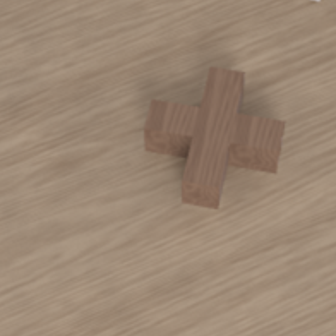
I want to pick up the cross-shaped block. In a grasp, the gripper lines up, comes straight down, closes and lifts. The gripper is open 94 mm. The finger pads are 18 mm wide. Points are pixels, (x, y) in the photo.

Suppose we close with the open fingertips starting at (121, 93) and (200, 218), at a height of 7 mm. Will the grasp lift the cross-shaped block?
No
